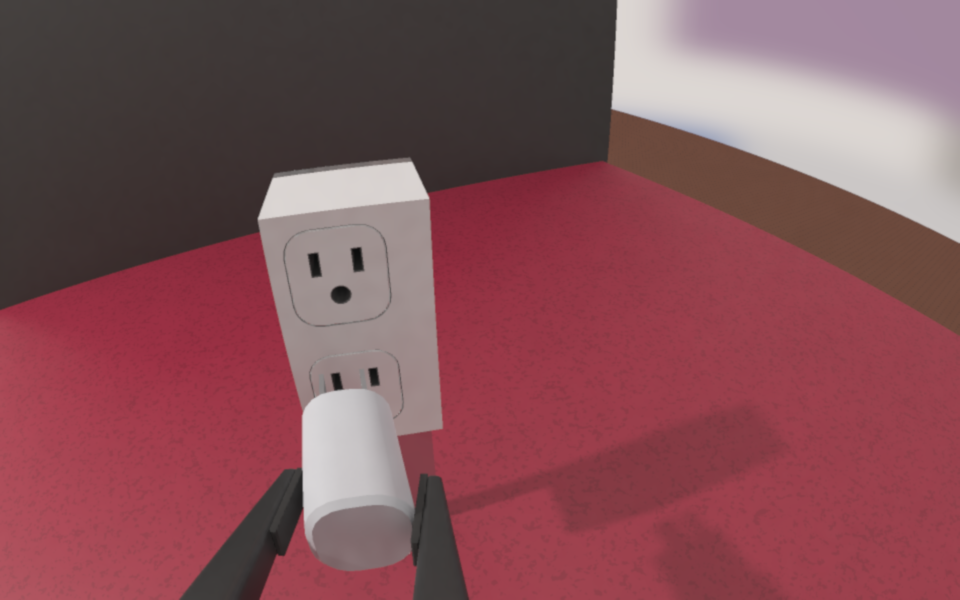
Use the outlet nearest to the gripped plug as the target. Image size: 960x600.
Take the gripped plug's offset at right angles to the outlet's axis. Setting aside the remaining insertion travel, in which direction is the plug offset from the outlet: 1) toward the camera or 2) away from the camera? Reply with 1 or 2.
1
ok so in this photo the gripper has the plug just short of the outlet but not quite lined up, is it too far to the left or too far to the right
too far to the left
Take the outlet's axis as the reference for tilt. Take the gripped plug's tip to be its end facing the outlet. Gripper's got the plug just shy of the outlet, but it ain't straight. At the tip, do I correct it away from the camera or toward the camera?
Toward
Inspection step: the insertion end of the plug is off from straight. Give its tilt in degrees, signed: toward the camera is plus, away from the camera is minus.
-5°
